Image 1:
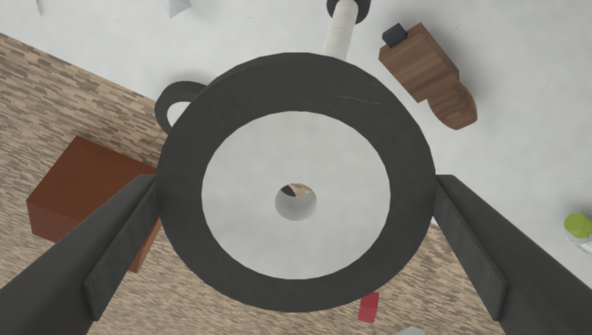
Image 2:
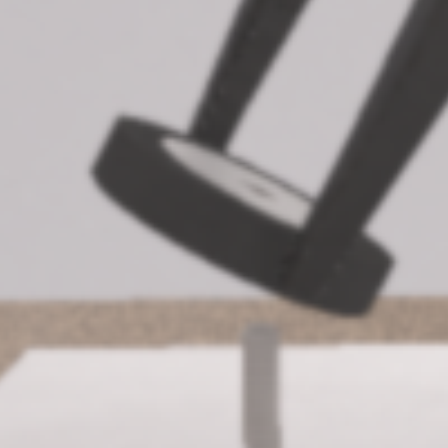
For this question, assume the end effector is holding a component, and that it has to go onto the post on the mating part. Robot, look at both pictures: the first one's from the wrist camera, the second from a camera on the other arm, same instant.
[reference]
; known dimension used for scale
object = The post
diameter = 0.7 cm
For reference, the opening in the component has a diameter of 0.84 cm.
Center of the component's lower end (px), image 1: (295, 179)
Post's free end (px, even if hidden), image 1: (315, 120)
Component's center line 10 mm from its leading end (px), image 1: (295, 200)
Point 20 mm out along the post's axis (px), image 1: (296, 185)
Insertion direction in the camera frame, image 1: [0.22, -0.74, 0.64]
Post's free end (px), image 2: (259, 324)
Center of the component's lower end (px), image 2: (230, 242)
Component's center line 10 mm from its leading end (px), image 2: (256, 193)
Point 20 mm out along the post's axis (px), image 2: (257, 213)
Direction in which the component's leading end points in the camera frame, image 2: [-0.47, 0.87, 0.15]
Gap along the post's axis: 14.9 mm
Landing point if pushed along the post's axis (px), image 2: (232, 325)
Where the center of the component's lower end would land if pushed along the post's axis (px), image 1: (309, 133)
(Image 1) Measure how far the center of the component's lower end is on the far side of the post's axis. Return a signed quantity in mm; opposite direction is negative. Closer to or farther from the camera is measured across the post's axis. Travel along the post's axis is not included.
4.8
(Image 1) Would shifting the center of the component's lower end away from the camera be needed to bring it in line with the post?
No
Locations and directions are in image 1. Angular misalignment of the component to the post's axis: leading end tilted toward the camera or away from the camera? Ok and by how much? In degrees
28 deg away
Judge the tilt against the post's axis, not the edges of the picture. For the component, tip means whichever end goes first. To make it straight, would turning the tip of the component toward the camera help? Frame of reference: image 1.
Yes
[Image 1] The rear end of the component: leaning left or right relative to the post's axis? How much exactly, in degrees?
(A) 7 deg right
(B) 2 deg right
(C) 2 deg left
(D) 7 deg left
A
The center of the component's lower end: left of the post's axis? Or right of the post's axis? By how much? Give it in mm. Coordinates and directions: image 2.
4.8 mm left
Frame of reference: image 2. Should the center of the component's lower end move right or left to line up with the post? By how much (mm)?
4.8 mm right
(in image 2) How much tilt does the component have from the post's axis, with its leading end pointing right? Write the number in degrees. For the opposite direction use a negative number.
-28
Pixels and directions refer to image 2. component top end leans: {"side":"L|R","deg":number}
{"side":"R","deg":28}
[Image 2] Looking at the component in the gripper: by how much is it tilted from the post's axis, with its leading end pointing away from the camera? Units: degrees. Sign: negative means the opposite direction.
3
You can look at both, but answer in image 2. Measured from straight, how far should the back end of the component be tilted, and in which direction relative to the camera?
3°, away from the camera
